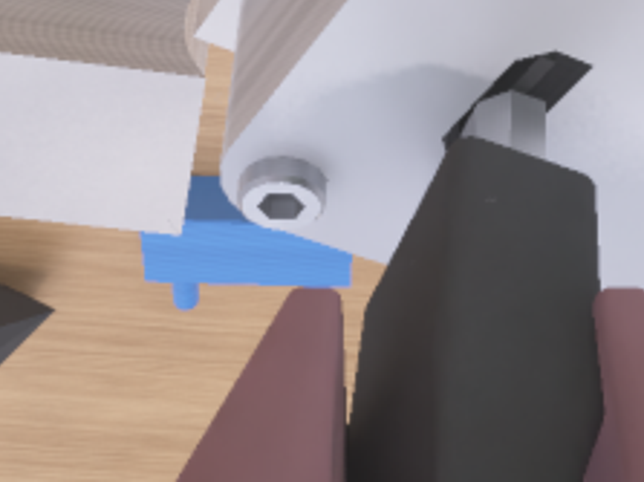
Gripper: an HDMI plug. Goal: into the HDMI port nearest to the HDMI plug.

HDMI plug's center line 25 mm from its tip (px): (465, 449)
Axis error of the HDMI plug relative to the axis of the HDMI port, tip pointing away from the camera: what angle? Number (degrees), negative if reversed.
10
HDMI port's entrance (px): (507, 111)
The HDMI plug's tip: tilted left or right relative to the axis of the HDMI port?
Right
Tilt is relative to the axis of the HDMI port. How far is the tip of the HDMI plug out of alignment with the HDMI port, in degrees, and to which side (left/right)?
4 degrees, right
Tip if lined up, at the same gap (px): (508, 123)
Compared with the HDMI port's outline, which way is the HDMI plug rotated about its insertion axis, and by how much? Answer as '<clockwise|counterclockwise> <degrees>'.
counterclockwise 10
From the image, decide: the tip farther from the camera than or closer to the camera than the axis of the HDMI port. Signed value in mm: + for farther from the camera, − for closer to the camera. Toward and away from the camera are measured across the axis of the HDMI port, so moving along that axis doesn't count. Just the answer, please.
3.8
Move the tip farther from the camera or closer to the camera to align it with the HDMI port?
Closer
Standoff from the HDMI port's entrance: 1.1 mm
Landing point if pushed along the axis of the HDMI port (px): (481, 144)
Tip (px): (481, 156)
